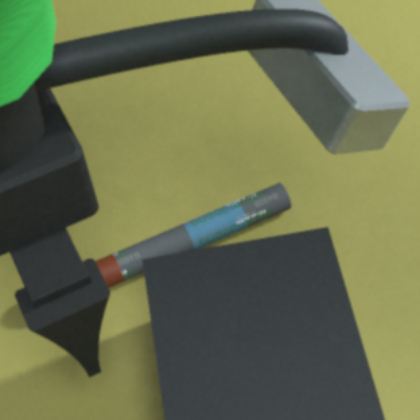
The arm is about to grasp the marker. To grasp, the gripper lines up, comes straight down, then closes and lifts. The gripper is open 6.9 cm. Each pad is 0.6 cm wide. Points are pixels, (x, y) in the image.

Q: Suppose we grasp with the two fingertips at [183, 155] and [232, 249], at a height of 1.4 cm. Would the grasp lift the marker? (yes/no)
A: no
